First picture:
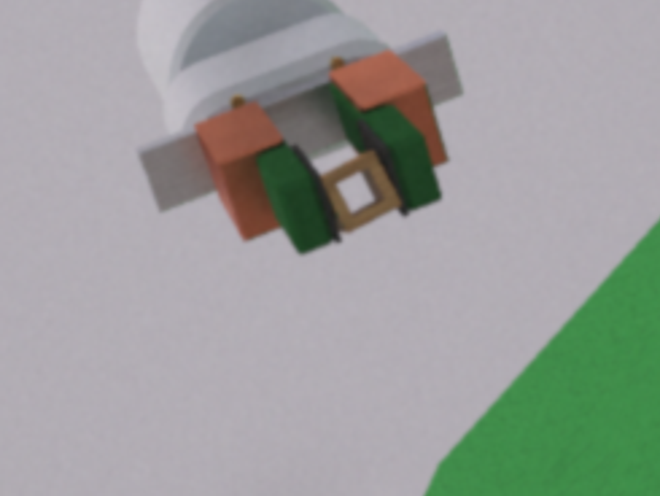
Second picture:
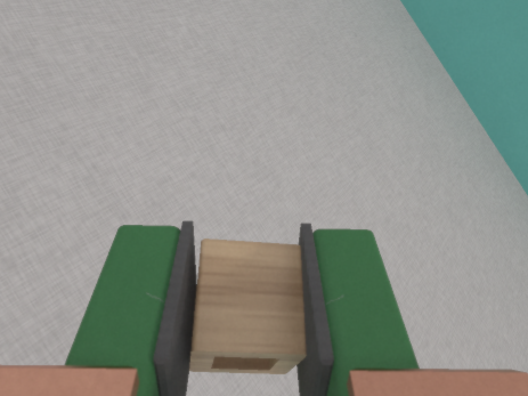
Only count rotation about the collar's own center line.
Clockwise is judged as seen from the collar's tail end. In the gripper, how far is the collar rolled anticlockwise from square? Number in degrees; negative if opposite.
-6
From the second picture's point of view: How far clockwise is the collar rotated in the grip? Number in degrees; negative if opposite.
+6
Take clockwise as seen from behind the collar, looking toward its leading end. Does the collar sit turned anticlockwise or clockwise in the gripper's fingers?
clockwise
